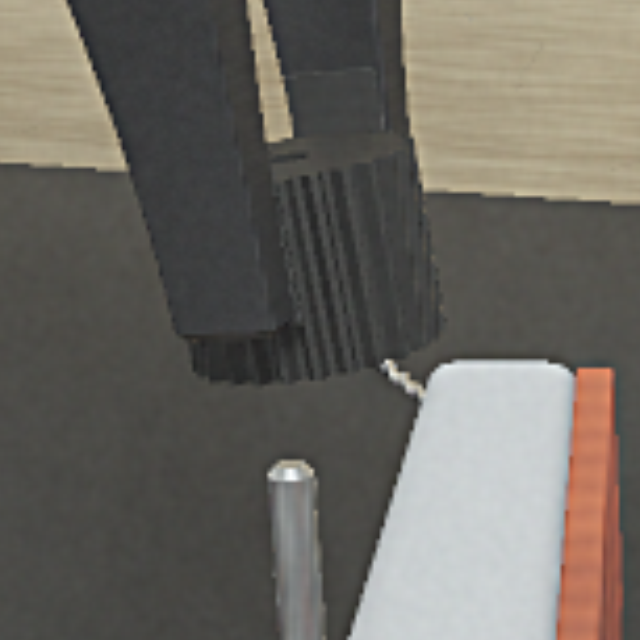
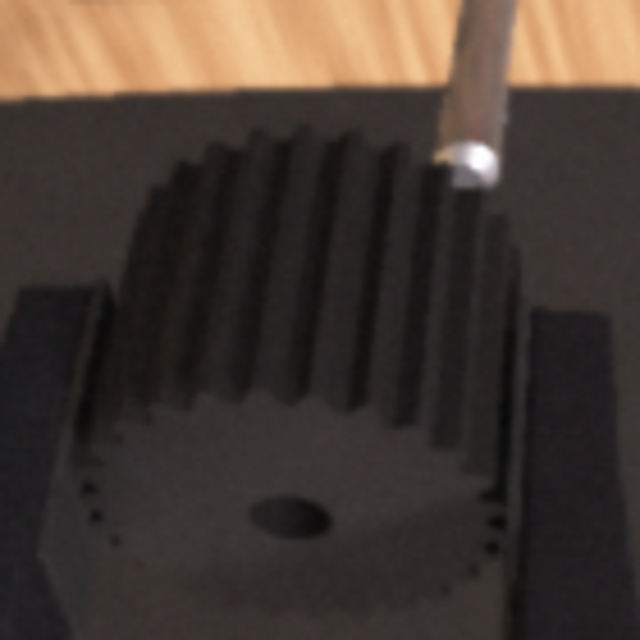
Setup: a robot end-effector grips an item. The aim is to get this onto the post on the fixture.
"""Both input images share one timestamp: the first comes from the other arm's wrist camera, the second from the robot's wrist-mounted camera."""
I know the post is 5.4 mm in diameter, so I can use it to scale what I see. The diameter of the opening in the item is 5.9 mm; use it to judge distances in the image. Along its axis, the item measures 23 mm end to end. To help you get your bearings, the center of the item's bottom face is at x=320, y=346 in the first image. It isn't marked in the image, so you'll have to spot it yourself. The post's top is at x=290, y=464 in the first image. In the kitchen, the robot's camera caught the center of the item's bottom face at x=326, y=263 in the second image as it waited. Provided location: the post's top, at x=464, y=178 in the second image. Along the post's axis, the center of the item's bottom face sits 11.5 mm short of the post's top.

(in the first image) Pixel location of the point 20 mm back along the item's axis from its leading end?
x=289, y=182
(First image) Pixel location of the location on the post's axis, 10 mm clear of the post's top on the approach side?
x=284, y=382
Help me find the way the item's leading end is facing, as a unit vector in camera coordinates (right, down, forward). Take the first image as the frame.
[0.12, 0.93, 0.34]
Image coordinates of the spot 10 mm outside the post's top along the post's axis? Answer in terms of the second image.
x=453, y=260
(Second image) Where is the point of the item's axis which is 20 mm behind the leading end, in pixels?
x=295, y=484
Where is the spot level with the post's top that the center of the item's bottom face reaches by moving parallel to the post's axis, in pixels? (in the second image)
x=347, y=168
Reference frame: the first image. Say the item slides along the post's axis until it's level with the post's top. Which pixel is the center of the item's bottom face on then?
x=326, y=437
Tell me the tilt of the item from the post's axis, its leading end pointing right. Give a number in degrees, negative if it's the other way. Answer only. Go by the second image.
-2
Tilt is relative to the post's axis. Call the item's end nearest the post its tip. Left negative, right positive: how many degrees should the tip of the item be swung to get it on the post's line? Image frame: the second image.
2°
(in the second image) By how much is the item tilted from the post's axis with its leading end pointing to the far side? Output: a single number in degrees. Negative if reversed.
-7
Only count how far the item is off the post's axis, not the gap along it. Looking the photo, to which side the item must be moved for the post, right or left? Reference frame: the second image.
Right
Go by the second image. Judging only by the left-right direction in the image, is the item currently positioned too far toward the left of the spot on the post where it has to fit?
Yes
